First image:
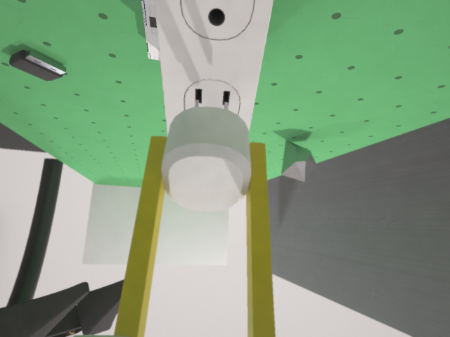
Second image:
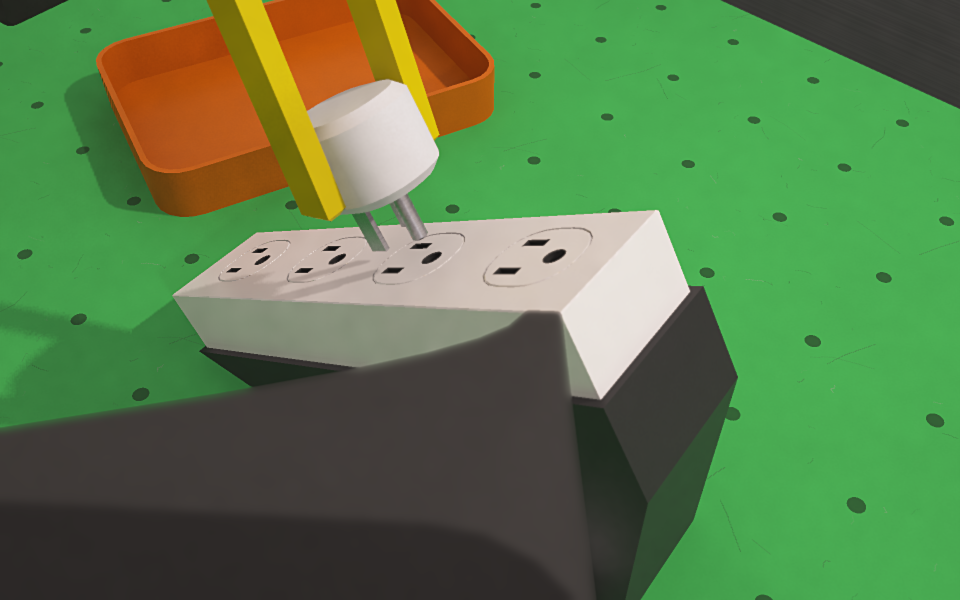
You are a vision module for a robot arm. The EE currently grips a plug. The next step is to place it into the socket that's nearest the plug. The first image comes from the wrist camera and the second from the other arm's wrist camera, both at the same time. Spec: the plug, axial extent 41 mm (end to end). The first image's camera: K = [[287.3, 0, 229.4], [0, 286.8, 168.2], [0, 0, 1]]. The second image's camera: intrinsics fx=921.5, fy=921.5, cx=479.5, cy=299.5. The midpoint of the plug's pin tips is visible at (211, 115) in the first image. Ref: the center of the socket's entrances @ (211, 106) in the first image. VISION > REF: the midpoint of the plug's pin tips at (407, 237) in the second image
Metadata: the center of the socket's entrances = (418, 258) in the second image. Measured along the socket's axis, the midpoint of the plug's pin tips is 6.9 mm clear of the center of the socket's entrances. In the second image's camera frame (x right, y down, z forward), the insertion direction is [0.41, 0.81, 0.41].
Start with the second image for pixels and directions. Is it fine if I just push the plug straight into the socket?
Yes. It's lined up and straight, so slide it straight in.
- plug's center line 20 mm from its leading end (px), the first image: (208, 146)
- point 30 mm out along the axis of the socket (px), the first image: (208, 151)
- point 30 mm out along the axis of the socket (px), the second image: (369, 165)
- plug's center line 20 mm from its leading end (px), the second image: (374, 176)
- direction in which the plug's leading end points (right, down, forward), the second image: [0.42, 0.81, 0.42]
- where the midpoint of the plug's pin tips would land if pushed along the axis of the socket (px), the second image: (418, 258)
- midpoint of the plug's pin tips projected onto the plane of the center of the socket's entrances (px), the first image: (211, 106)
